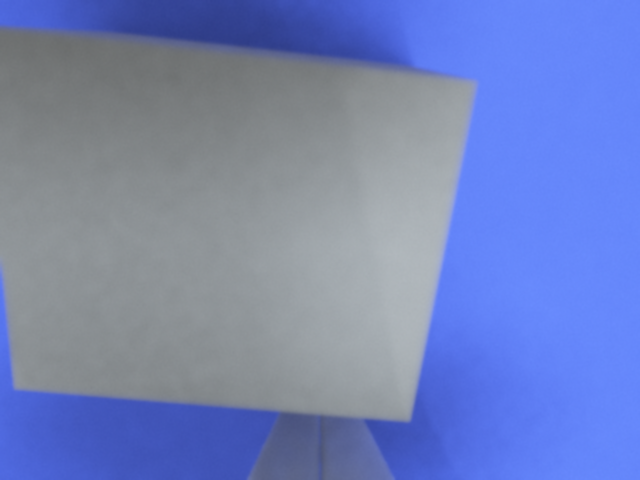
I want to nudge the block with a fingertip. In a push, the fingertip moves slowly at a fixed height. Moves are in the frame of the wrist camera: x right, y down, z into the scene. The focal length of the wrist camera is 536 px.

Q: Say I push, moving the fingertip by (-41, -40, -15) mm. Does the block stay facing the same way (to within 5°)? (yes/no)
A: no

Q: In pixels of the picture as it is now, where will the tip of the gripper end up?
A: (36, 177)

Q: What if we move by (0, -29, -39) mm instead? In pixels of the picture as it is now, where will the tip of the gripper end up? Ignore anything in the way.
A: (318, 258)
